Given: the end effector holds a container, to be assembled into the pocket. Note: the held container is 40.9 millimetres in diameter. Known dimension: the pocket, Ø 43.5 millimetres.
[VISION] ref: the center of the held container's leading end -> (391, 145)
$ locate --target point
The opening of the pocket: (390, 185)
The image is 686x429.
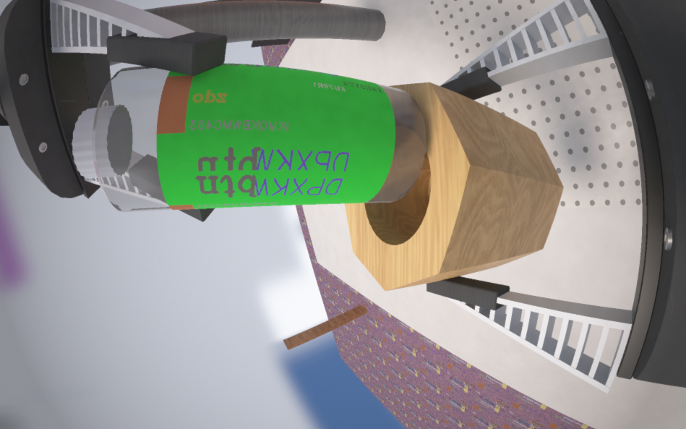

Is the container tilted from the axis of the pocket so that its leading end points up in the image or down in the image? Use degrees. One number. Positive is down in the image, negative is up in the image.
-2

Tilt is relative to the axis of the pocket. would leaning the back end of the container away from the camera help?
yes

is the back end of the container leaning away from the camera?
no

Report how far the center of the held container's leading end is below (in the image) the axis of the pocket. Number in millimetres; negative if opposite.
-14.3

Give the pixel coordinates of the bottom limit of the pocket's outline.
(383, 242)

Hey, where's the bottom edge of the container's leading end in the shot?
(387, 195)

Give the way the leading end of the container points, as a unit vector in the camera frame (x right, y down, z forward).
[0.90, -0.04, 0.43]

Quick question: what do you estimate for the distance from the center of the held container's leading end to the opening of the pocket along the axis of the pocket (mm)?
1.2

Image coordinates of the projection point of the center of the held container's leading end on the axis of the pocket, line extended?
(388, 184)

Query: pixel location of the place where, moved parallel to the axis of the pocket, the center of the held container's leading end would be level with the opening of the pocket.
(393, 146)
